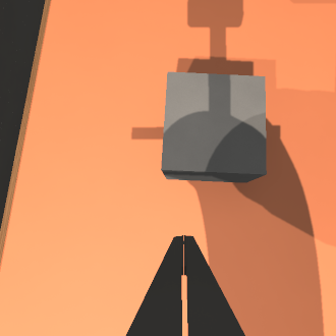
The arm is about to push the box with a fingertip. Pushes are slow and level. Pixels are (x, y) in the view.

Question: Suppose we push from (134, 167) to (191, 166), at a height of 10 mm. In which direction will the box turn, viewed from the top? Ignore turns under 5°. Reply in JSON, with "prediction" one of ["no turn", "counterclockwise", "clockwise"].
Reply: {"prediction": "counterclockwise"}

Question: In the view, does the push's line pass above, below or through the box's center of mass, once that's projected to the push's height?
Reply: Below it

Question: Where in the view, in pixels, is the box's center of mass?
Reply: (210, 133)

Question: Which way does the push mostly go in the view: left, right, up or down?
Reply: right
